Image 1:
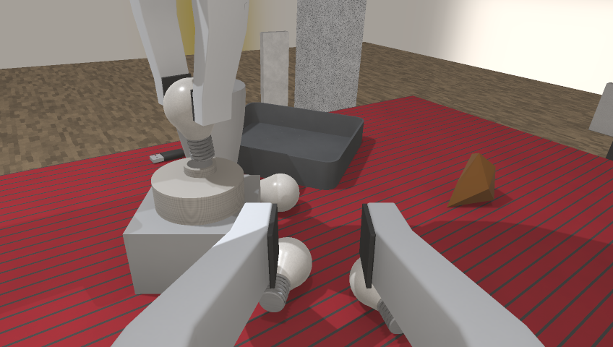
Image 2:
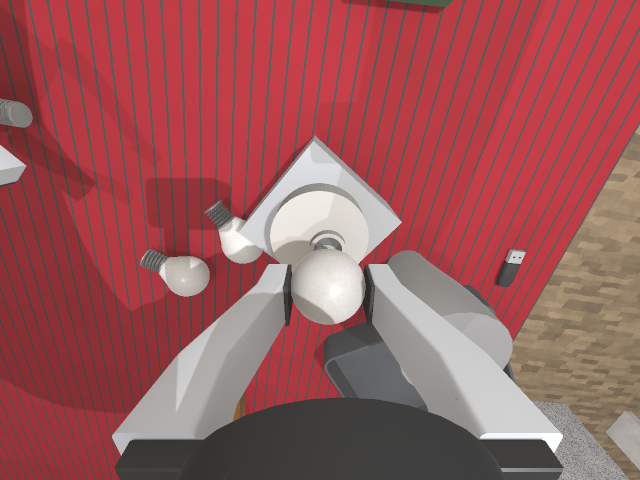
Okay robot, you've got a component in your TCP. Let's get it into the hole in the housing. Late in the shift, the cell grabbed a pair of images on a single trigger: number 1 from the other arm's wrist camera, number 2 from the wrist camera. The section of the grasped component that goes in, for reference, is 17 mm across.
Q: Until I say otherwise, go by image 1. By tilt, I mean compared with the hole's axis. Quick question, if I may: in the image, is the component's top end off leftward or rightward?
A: It is off 6° leftward.

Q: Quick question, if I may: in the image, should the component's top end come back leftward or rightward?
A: It should come back 6° rightward.

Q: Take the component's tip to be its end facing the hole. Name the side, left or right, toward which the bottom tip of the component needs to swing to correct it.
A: left

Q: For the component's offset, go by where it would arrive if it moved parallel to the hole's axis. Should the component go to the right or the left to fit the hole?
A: It should go to the left.

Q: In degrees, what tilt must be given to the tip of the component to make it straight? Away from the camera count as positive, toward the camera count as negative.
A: -3°

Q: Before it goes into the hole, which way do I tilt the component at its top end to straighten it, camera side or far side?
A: Far side
